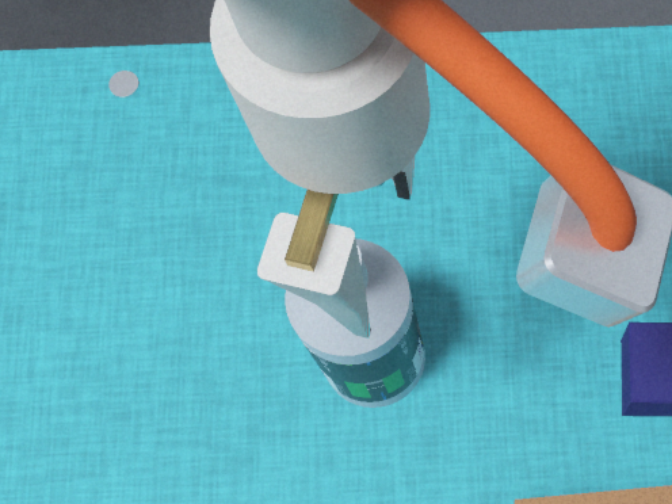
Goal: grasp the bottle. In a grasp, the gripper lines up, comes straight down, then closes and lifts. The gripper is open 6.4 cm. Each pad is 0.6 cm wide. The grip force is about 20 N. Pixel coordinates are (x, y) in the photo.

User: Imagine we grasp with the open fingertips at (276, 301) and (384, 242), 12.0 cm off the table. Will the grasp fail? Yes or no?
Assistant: Yes
